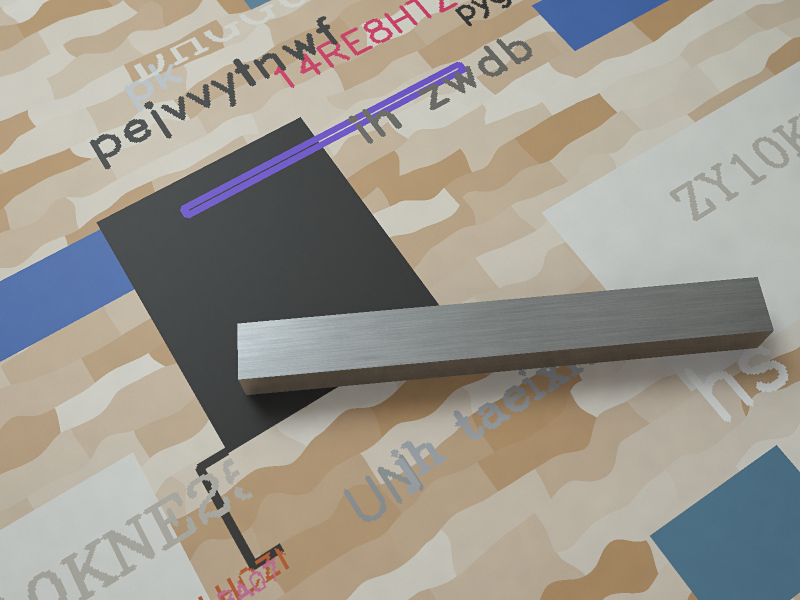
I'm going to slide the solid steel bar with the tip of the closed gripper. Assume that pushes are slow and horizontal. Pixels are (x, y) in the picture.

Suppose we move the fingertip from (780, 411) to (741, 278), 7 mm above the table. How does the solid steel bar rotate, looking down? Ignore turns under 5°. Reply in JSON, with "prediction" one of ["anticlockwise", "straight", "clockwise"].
{"prediction": "anticlockwise"}
